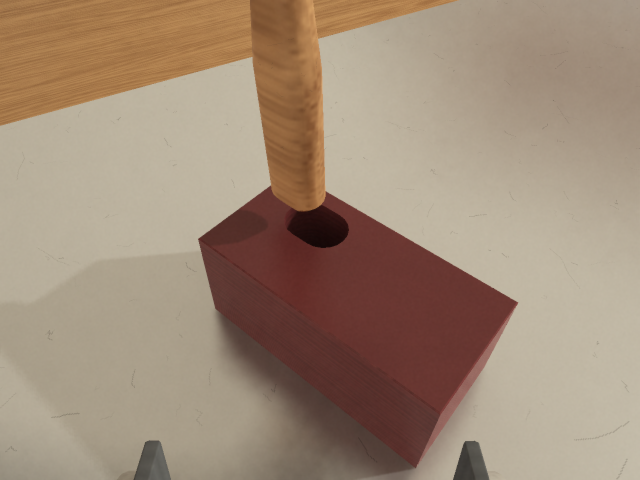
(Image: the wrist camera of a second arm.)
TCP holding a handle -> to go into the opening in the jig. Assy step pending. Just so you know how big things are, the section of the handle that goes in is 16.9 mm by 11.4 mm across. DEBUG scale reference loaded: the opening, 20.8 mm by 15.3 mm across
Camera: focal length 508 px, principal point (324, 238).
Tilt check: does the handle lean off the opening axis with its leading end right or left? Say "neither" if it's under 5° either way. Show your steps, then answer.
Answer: Leading end at (299, 200)
50 mm back along its center line: (285, 47)
If it were straight, that would be at (295, 37)
The difference has a component of 9.6 px left
At about 4.55 px/mm, that's 9.6 / 4.55 = 2.1 mm
Its back end leans asin(2.1 / 50) = 2° that way, so its leading end points right
=> neither

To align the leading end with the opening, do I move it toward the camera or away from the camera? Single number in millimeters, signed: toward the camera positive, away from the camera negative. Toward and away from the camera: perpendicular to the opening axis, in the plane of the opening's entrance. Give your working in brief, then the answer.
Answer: Leading end at (299, 200), opening at (316, 224)
Gap along the axis ≈ 7.0 mm
Pushed straight in, it lands at (299, 216)
Its miss has a component of 7.5 px away from the camera
Scale that way ≈ 2.37 px/mm
Offset = 7.5 / 2.37 = 3.2 mm
=> 3.2

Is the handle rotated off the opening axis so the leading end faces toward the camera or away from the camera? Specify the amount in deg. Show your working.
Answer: Leading end at (299, 200)
50 mm back along its center line: (285, 47)
If it were straight, that would be at (295, 37)
The difference has a component of 9.1 px toward the camera
At about 2.21 px/mm, that's 9.1 / 2.21 = 4.1 mm
Its back end leans asin(4.1 / 50) = 5° that way, so its leading end points away from the camera
=> 5° away

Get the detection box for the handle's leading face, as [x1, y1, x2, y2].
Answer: [283, 189, 315, 211]

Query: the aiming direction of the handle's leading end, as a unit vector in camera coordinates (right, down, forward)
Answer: [0.02, 0.60, 0.80]

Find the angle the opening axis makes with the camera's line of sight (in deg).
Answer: 44

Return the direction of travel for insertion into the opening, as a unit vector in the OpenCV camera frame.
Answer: [-0.02, 0.67, 0.74]
